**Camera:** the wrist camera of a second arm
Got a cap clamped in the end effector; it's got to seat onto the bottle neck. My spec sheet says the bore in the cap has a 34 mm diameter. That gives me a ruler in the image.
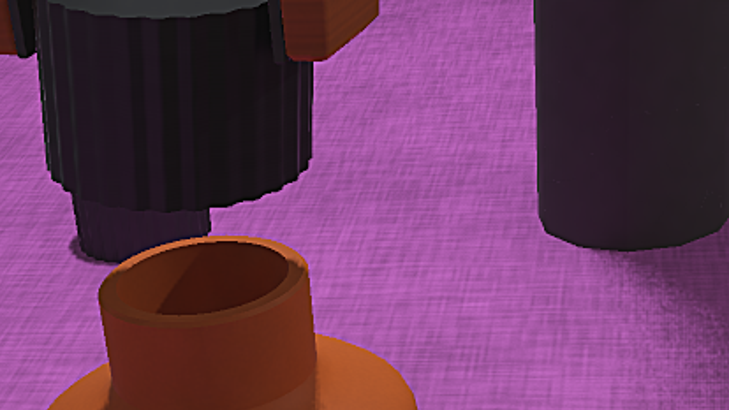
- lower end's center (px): [178, 157]
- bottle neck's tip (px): [202, 276]
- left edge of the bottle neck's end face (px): [101, 290]
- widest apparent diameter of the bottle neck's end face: 203 px
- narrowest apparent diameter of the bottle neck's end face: 82 px
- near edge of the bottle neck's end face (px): [208, 319]
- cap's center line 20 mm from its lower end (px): [174, 21]
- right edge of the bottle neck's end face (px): [303, 262]
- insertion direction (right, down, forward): [0.14, 0.84, 0.52]
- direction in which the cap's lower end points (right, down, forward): [0.05, 0.82, 0.57]
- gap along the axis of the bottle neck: 19 mm
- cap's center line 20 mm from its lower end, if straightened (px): [160, 20]
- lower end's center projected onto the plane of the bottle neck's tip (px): [195, 276]

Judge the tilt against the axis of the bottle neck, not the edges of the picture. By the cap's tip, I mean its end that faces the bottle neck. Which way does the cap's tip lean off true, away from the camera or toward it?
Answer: Away

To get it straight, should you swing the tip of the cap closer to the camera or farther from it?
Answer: closer

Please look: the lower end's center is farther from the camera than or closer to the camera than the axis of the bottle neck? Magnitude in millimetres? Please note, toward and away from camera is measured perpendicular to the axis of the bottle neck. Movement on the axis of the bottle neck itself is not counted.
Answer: 0 mm
